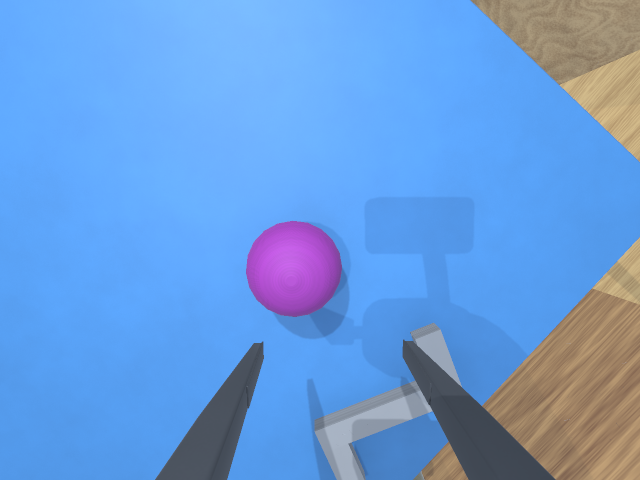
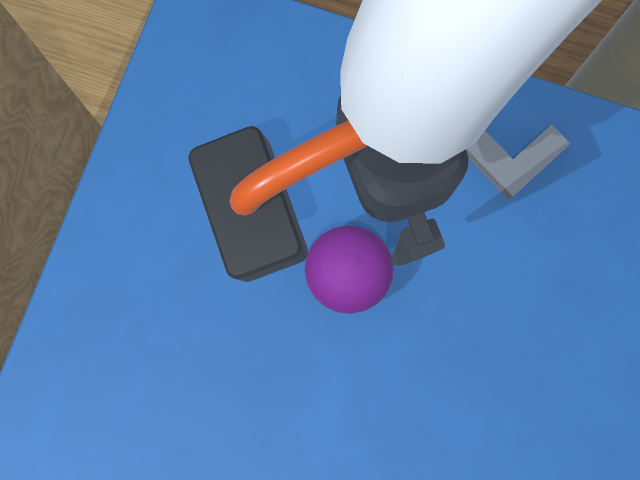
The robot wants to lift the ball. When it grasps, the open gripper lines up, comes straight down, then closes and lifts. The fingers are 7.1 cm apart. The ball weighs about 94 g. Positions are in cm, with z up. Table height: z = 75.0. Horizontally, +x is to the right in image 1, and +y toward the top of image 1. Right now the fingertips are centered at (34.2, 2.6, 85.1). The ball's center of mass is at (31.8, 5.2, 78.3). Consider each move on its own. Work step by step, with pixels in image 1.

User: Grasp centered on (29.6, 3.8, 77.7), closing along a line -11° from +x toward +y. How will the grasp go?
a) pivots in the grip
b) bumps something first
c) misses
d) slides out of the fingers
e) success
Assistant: Open fingertips: (216, 275) and (311, 292)
Their height above the table: 2.7 cm
Way in: a finger hits the ball at (313, 302).
Answer: b

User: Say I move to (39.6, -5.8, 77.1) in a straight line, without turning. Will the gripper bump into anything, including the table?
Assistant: Path of the gripper's tip: (333, 349) to (393, 397)
Height above the table: 10.1 cm to 2.1 cm
Nothing is in the way.
Answer: No
